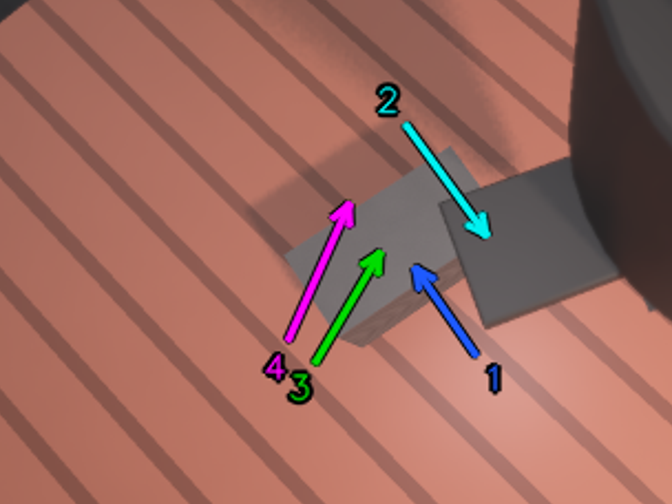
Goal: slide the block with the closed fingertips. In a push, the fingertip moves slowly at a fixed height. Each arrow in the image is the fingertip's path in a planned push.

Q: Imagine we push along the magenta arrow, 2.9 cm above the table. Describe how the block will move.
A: It slides, and turns clockwise by about 35° (seen from above).

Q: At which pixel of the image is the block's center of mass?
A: (405, 250)

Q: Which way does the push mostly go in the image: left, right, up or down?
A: up

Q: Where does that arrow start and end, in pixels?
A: From (288, 339) to (348, 205)
